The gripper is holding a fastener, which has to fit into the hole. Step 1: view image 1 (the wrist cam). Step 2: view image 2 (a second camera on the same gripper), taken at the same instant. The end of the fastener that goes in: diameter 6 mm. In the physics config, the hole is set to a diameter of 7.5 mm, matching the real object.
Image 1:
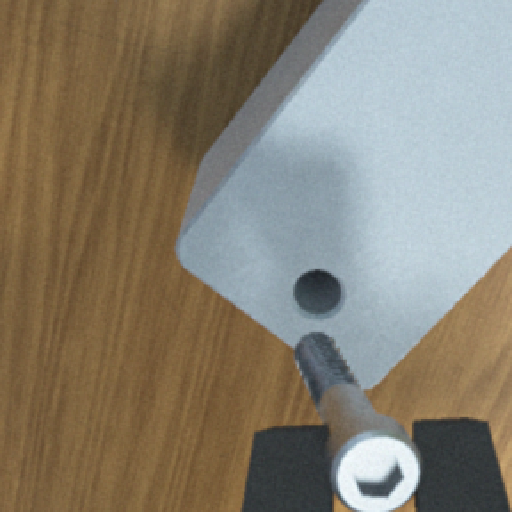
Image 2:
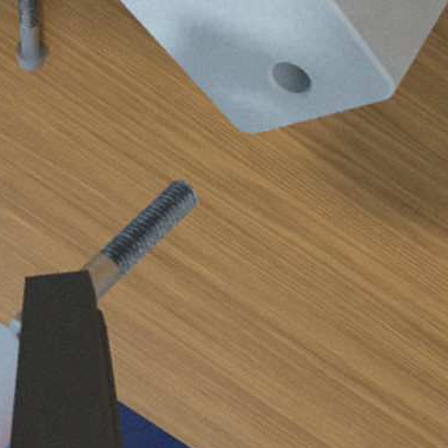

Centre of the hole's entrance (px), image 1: (317, 294)
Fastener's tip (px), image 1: (315, 352)
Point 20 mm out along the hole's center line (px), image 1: (315, 355)
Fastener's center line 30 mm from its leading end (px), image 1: (359, 438)
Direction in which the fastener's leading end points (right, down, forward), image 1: [-0.19, -0.44, 0.88]
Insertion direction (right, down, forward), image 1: [-0.01, -0.59, 0.81]
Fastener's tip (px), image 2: (185, 192)
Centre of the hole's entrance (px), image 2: (289, 80)
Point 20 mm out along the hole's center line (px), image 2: (235, 167)
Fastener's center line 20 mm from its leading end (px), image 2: (109, 265)
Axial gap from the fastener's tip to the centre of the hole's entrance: 28.6 mm
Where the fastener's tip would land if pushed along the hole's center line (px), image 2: (264, 68)
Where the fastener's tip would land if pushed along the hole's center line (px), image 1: (319, 263)

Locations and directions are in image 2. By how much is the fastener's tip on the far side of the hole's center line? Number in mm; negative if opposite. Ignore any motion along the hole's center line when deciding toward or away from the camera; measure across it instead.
+0.7

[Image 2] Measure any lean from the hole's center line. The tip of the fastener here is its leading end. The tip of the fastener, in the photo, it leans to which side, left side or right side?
right

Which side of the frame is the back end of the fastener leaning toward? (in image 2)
Left

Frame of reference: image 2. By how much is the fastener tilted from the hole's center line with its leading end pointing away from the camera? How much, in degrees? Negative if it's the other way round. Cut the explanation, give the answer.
+8

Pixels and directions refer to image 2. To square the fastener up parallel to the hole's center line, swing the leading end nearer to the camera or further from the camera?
Nearer

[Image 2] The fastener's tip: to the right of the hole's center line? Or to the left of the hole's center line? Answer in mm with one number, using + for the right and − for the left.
-4.9
